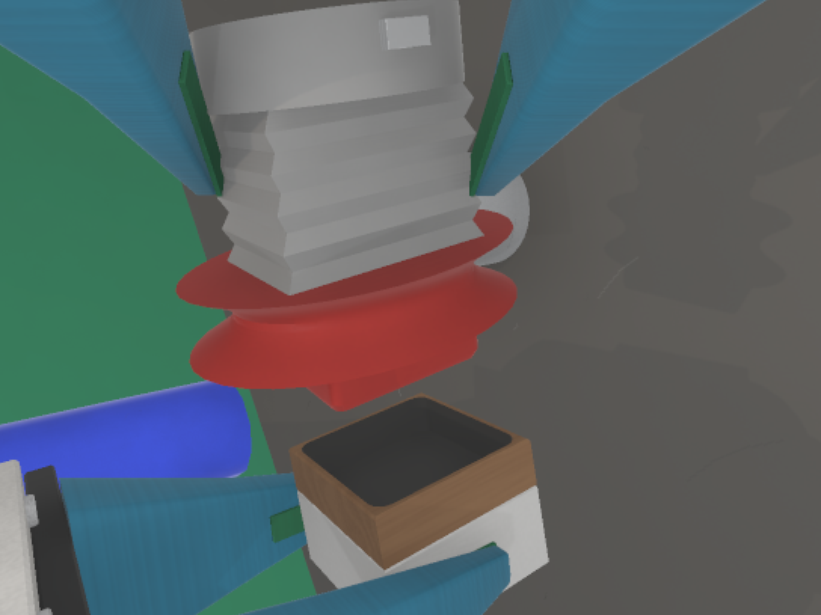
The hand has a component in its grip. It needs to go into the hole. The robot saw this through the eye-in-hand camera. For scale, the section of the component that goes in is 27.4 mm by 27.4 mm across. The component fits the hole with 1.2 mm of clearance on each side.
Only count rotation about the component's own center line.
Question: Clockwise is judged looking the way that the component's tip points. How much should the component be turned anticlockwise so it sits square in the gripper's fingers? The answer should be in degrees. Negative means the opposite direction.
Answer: -31
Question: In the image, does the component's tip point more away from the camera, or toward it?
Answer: away
